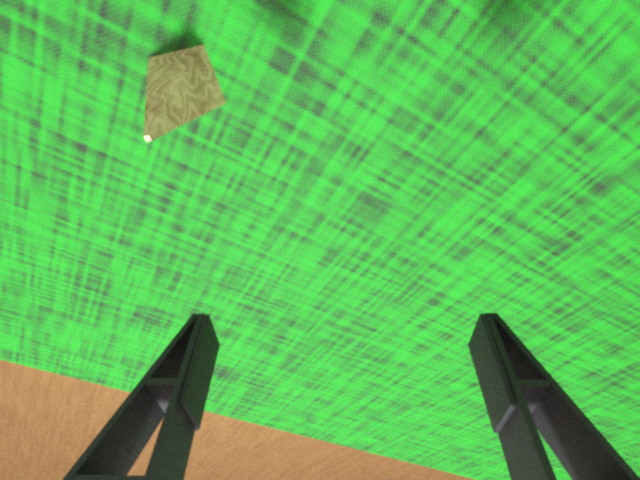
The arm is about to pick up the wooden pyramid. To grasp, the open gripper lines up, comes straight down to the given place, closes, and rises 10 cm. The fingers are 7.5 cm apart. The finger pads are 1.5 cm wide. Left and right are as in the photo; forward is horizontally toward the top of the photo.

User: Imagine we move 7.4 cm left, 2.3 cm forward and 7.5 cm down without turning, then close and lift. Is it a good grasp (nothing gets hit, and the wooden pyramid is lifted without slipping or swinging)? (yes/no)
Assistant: yes

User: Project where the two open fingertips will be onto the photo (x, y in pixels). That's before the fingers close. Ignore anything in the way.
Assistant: (61, 135) and (248, 131)

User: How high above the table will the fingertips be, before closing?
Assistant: 5.1 cm

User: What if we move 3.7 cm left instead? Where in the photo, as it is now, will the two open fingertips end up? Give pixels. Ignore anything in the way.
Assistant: (90, 327) and (344, 327)

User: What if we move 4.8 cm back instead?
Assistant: (237, 404) and (439, 405)

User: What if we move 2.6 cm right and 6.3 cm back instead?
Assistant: (308, 423) and (499, 424)

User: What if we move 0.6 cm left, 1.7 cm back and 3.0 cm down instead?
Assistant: (224, 290) and (423, 289)

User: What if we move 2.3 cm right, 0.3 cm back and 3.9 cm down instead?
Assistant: (299, 248) and (504, 246)

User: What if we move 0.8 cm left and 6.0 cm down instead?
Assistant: (227, 206) and (413, 203)

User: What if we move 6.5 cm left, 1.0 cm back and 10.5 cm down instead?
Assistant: (137, 167) and (283, 164)

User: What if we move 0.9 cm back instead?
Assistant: (220, 347) and (465, 347)
